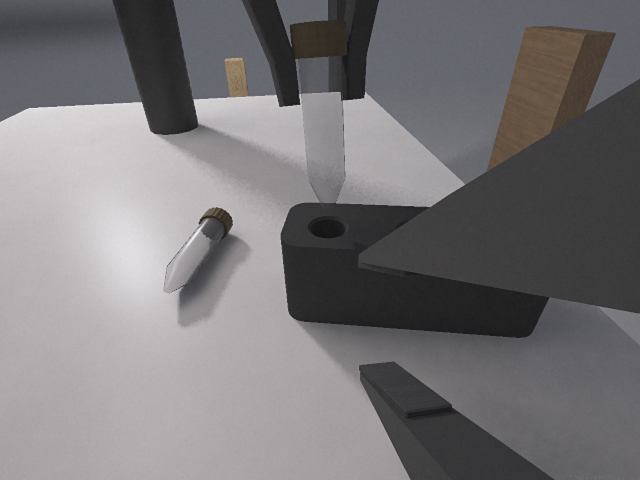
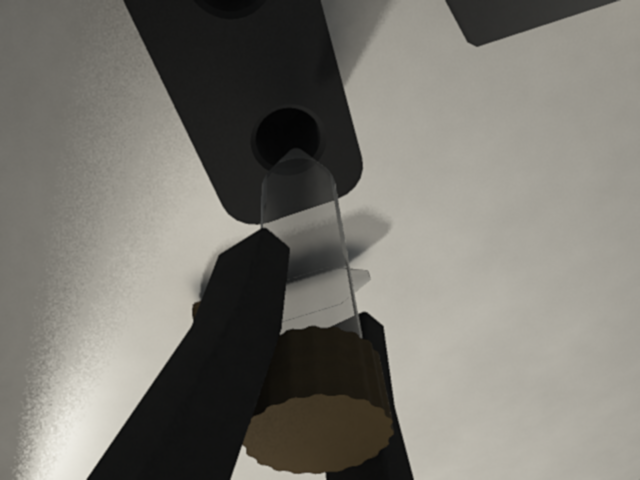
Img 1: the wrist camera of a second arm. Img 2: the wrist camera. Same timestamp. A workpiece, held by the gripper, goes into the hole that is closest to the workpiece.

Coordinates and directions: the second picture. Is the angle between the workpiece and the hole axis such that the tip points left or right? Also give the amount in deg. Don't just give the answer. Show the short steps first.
Tip at [296, 155]
50 mm back along its center line: [306, 290]
If it were straight, that would be at [330, 271]
The difference has a component of 28.7 px left
At about 5.24 px/mm, that's 28.7 / 5.24 = 5.5 mm
Its tail end leans asin(5.5 / 50) = 6° that way, so its tip points right
=> 6° right
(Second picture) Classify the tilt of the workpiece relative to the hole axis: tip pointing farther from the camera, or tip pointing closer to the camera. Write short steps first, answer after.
If it were straight, the workpiece would be seen about 27° from end-on
It's seen about 31° from end-on
Its tail end leans 31 - 27 = 4° farther from the camera, so its tip points closer to the camera
=> Closer
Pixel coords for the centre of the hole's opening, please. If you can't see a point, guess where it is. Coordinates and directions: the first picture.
[328, 226]
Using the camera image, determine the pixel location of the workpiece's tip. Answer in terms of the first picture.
[328, 209]
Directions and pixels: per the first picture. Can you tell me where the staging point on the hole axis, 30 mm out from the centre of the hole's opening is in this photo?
[327, 173]
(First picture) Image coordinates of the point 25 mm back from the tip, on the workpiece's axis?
[325, 160]
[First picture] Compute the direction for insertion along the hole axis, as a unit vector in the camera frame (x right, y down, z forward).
[0.02, 0.82, 0.57]
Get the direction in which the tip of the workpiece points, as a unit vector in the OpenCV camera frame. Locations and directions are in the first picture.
[0.07, 0.88, 0.47]
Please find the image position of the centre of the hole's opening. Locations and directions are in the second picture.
[288, 141]
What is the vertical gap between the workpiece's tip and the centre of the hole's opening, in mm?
10.7
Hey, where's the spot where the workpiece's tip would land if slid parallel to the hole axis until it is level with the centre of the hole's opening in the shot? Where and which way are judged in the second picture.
[291, 139]
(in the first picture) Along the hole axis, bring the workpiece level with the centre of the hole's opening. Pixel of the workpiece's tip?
[328, 227]
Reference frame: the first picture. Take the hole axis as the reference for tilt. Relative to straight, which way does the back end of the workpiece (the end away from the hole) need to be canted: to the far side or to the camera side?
Camera side
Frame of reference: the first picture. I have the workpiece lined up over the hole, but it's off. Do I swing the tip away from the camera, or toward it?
Away from the camera.
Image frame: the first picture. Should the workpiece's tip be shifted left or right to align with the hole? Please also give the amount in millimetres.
0.3 mm left
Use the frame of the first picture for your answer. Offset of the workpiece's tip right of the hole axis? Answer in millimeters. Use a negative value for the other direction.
+0.3
